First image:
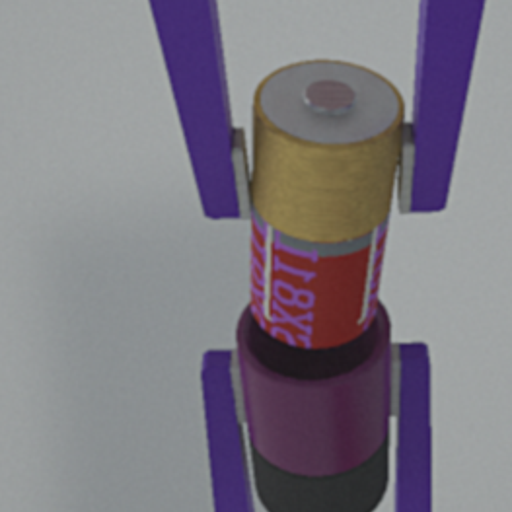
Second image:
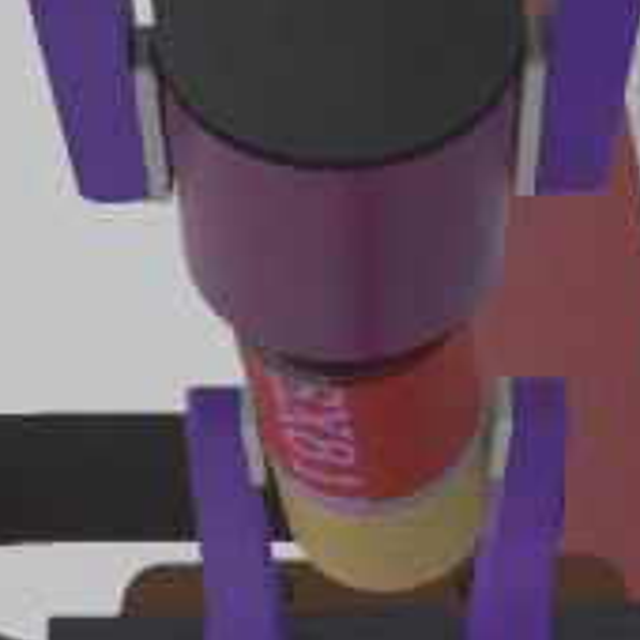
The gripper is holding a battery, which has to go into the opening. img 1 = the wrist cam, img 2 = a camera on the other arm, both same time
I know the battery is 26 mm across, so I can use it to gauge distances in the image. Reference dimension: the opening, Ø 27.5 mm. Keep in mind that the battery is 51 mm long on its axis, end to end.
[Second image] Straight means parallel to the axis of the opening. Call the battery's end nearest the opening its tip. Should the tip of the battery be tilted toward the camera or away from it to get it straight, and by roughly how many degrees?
Away from the camera, 4°
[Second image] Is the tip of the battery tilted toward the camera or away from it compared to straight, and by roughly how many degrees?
Toward the camera, 4°
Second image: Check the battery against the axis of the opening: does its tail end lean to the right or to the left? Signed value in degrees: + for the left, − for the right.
-5
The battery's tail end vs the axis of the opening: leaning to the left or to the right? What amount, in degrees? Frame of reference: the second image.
5° right
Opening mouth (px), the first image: [313, 326]
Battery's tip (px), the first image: [313, 299]
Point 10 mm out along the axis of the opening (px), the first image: [311, 292]
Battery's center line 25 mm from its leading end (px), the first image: [320, 209]
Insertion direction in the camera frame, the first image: [0.02, 0.80, 0.60]
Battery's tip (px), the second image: [347, 278]
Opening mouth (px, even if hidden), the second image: [343, 230]
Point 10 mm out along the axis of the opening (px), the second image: [344, 289]
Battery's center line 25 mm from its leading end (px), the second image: [369, 397]
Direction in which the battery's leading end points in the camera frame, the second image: [-0.10, -0.62, -0.78]
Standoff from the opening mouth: 7.5 mm
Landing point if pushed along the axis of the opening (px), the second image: [346, 233]
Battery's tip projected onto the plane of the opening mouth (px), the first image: [314, 325]
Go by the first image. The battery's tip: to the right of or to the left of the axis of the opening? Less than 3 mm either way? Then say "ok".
ok
